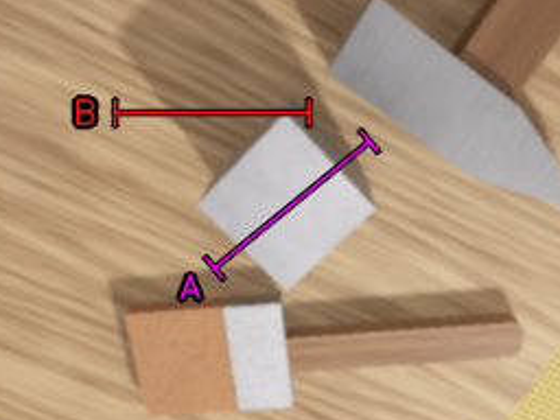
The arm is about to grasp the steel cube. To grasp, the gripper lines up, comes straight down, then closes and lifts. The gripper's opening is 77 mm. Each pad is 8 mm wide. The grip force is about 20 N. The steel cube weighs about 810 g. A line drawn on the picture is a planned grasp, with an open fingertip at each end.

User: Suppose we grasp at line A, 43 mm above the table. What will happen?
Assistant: It's held firmly, and lifts cleanly.
